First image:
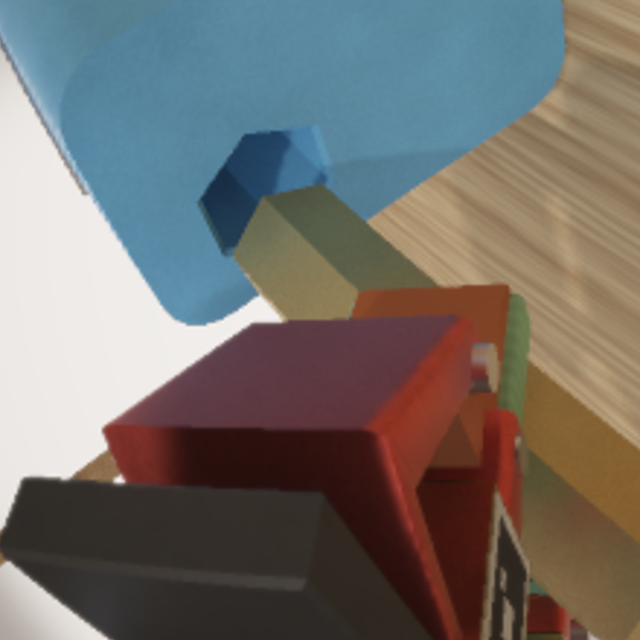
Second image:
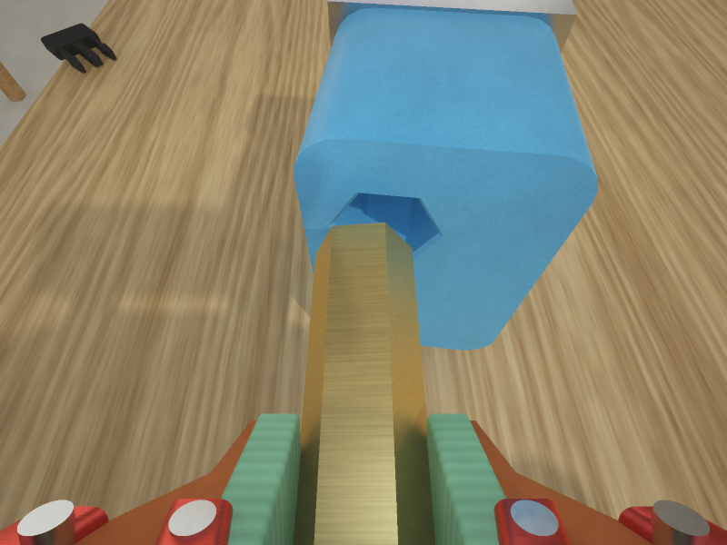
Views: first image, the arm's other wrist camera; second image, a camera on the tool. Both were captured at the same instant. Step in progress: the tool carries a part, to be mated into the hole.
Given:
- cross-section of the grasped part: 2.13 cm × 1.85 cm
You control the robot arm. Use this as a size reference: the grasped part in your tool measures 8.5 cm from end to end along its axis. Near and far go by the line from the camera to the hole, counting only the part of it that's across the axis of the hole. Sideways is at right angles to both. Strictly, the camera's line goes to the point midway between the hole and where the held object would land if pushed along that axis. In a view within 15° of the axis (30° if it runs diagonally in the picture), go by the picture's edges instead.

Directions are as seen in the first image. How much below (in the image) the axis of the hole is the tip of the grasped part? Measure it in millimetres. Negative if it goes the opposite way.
2.8

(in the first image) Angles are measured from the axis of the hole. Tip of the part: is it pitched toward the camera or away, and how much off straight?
Away, 7°

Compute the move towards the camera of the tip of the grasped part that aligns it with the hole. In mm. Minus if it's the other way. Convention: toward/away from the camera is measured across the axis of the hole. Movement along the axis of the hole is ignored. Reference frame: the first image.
3.7

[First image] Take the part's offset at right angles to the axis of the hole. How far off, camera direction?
3.7 mm too far from the camera.

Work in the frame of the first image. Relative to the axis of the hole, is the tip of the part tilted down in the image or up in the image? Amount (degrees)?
Down, 2°

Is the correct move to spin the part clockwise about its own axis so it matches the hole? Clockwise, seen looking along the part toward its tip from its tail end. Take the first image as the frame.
Yes

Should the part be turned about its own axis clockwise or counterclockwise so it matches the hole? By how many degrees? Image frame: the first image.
Clockwise, 6°
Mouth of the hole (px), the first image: (269, 191)
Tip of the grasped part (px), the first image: (291, 240)
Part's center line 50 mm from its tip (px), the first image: (480, 424)
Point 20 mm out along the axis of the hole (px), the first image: (334, 260)
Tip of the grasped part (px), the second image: (363, 251)
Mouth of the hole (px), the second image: (385, 231)
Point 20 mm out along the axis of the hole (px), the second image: (376, 306)
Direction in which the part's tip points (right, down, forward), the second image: [0.00, -0.84, 0.54]
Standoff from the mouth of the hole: 7.8 mm
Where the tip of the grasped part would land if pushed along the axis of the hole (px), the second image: (367, 224)
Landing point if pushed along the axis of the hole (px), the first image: (267, 215)
